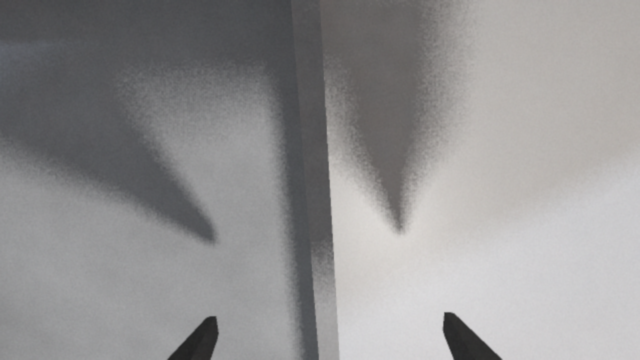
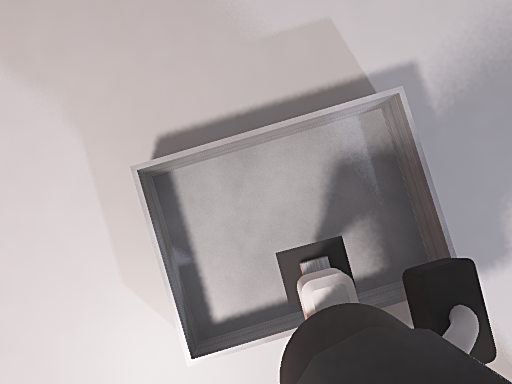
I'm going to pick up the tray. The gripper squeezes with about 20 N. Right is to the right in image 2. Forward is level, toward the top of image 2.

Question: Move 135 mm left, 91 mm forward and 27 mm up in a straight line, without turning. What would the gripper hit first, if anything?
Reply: The tray
